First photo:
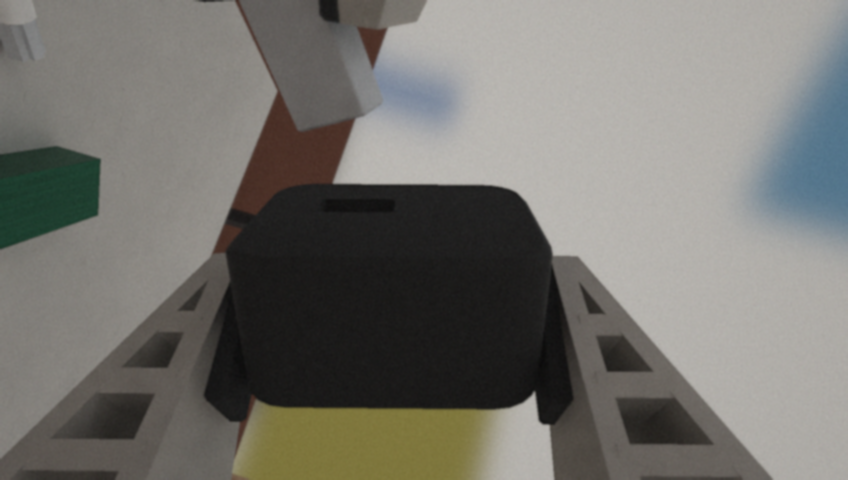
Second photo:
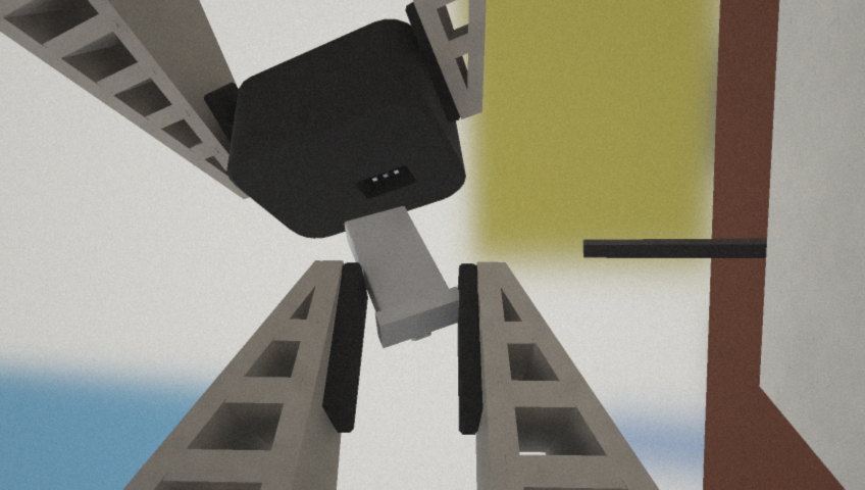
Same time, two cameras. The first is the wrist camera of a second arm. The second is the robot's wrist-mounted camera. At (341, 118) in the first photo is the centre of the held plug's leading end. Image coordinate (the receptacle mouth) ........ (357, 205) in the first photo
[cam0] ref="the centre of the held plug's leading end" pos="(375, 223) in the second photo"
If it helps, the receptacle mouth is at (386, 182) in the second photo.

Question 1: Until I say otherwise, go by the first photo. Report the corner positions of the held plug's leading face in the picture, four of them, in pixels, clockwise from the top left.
(297, 133), (320, 119), (386, 102), (365, 116)
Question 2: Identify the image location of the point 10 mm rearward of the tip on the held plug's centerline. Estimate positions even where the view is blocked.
(300, 19)
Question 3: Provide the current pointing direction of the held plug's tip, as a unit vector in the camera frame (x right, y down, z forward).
[0.32, 0.85, 0.42]
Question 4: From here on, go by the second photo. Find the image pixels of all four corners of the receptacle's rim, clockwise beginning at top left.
(353, 183), (405, 164), (417, 182), (367, 199)
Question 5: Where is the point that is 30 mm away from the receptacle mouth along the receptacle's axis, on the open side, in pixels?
(398, 356)
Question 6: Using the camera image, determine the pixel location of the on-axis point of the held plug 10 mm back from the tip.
(399, 273)
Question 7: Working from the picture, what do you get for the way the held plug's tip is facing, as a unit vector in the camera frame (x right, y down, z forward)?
[-0.38, -0.68, 0.62]
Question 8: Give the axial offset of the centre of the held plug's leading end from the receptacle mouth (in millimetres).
11.7
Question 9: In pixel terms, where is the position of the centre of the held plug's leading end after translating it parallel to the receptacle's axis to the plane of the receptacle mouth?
(372, 162)
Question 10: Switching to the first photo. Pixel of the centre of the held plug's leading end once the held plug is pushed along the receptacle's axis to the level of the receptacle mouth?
(347, 221)
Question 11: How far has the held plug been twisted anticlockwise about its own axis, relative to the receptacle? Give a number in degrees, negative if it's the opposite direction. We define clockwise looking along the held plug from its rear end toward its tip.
-25
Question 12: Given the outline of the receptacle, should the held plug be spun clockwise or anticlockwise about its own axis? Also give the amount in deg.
25 degrees anticlockwise
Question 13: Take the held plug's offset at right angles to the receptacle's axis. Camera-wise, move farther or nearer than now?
Farther
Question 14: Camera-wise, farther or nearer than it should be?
Nearer
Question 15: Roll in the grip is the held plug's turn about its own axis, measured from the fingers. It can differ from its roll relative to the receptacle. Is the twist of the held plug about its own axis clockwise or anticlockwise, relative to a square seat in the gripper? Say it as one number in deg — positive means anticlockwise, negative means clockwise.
-1
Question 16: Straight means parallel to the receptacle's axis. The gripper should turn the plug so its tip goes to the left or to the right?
So the tip goes to the left.
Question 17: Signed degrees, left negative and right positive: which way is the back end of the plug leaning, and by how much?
-19°
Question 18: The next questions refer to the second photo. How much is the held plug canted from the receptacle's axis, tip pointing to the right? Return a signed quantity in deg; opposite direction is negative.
-16
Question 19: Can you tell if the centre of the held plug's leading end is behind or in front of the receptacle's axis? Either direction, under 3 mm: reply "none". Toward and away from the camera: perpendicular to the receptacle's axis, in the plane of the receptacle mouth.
In front
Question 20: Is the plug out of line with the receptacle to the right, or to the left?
left
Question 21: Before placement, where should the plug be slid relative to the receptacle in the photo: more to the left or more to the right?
It should be slid more to the right.
